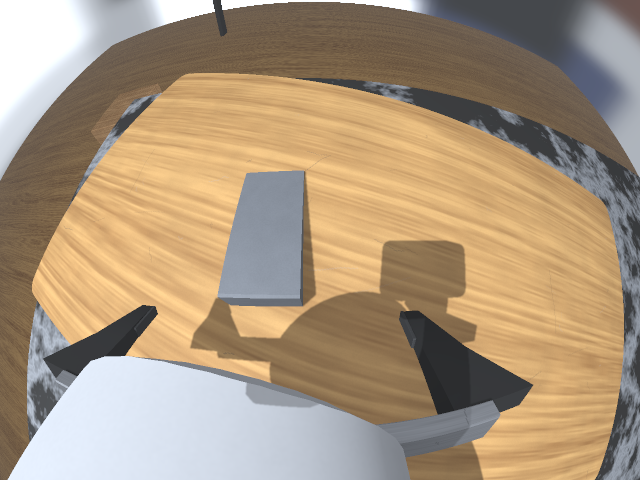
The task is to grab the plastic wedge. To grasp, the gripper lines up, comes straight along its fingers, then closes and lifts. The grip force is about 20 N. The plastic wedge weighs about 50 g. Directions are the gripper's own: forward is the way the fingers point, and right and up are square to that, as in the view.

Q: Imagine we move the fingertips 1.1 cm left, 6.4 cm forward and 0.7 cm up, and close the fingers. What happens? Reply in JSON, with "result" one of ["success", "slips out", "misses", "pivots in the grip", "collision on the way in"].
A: {"result": "success"}

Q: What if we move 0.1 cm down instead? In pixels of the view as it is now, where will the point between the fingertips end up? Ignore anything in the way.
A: (268, 321)

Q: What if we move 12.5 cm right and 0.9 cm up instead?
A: (536, 282)
